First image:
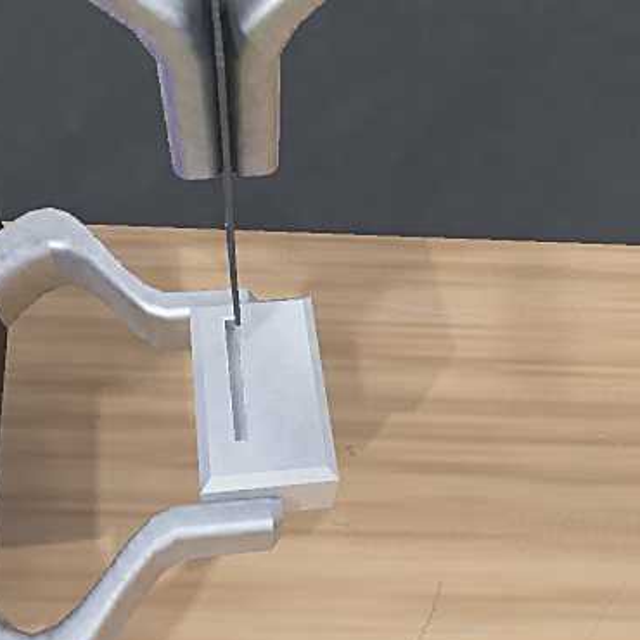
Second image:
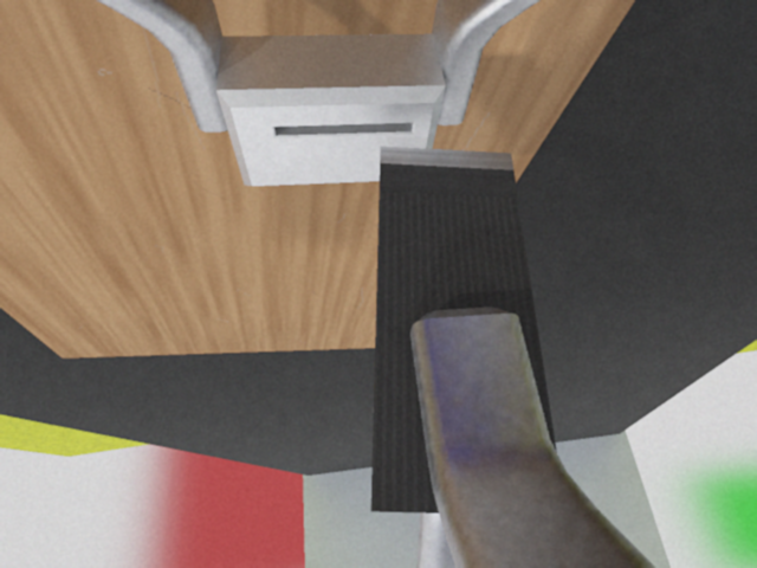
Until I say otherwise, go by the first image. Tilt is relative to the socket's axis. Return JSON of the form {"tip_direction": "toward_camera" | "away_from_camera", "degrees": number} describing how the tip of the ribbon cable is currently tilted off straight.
{"tip_direction": "away_from_camera", "degrees": 7}

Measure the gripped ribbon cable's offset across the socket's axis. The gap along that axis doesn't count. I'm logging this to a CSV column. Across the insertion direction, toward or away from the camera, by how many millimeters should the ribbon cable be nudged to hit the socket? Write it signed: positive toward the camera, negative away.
17.9

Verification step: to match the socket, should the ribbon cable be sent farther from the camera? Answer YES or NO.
NO

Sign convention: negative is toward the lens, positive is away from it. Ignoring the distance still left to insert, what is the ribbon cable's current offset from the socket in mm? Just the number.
17.9
